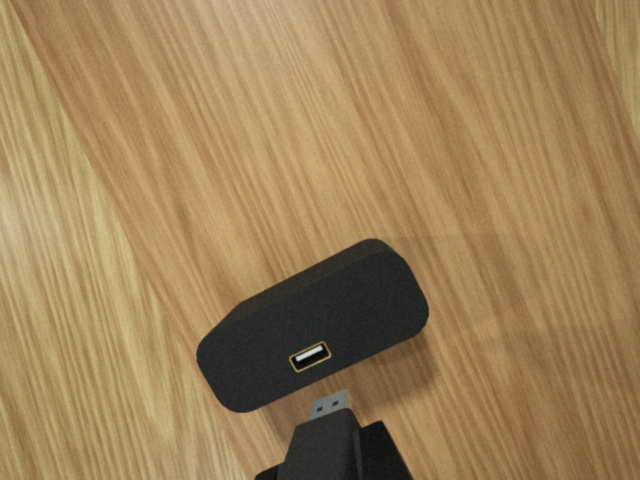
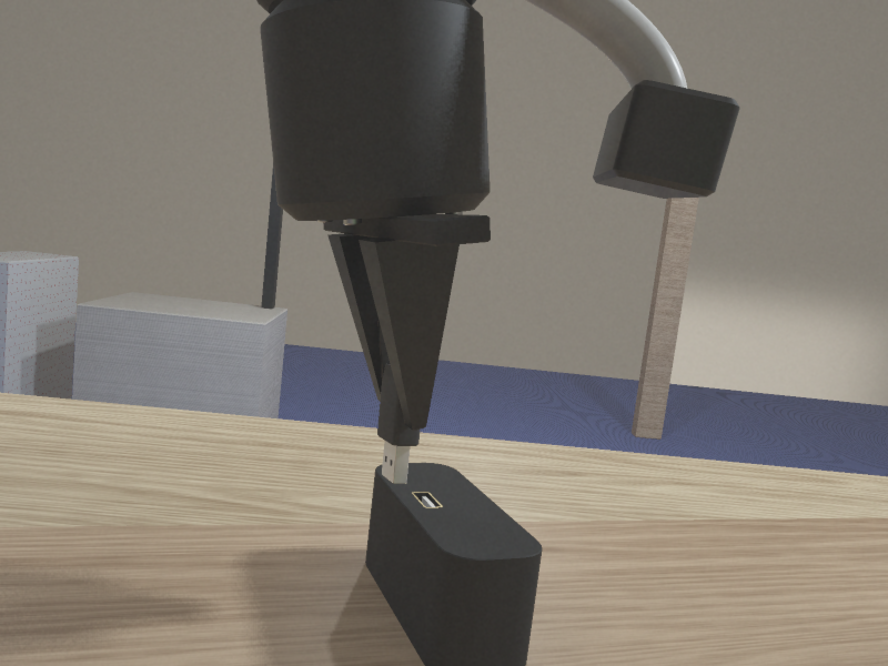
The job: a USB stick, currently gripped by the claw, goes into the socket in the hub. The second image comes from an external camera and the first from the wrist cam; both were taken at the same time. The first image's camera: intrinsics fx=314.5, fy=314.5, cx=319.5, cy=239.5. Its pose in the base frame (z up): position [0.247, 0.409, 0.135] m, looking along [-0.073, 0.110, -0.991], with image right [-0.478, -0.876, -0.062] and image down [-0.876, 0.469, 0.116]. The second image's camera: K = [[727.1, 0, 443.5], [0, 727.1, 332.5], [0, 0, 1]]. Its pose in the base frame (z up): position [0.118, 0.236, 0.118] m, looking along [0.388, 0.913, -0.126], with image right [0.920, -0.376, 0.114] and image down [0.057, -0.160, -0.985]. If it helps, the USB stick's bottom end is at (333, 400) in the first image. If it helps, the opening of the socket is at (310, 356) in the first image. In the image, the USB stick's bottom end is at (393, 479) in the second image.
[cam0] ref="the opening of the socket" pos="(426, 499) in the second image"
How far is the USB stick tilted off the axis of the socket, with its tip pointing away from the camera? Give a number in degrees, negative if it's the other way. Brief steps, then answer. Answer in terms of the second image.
If it were straight, the USB stick would be seen about 71° from end-on
It's seen about 77° from end-on
Its tail end leans 77 - 71 = 6° away from the camera, so its tip points toward the camera
Final answer: -6
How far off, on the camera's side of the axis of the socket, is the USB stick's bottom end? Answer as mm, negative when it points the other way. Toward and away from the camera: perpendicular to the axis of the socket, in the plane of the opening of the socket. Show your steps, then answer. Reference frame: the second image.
The second image: tip at (393, 479), socket at (426, 499)
The first image: tip at (333, 400), socket at (310, 356)
Let g be the gap along the axis, d the offset away from the second image's camera, and s the offset to the right in the second image
s ≈ -11.0 mm
In the second image it looks 5.0 mm out along the axis: 0.94 g + 0.35 d + 0.01 s = 5.0
In the first image it looks 9.8 mm across the axis (right is positive): -0.95 d - 0.3 s = 9.8
Solving: g = 8.0 mm, d = -6.8 mm
Final answer: 6.8
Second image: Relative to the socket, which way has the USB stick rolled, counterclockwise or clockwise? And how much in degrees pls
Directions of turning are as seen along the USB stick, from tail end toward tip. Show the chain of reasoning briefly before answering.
Across its tip, its midline runs from (386, 479) to (400, 479)
Matched to the socket, that would run from (386, 479) to (400, 479)
So it's rolled about 0°
Final answer: 0 degrees
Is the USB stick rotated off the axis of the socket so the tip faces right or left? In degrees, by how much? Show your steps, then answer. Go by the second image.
Tip at (393, 479)
20 mm back along its center line: (399, 415)
If it were straight, that would be at (400, 416)
The difference has a component of 1.4 px left
At about 3.25 px/mm, that's 1.4 / 3.25 = 0.4 mm
Its tail end leans asin(0.4 / 20) = 1° that way, so its tip points right
Final answer: 1 degree right
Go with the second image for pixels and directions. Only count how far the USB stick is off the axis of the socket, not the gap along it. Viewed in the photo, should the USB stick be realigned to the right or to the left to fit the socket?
Right
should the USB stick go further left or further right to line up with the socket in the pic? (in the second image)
further right
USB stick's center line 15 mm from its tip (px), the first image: (326, 436)
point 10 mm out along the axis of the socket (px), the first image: (307, 372)
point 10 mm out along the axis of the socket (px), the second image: (430, 469)
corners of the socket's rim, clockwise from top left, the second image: (412, 492), (427, 492), (441, 506), (425, 507)
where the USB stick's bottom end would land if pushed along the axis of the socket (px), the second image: (391, 503)
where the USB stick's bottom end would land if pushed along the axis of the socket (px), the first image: (333, 386)
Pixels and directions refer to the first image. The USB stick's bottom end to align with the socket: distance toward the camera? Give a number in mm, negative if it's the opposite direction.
9.3
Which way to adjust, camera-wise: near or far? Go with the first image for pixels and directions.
Near.
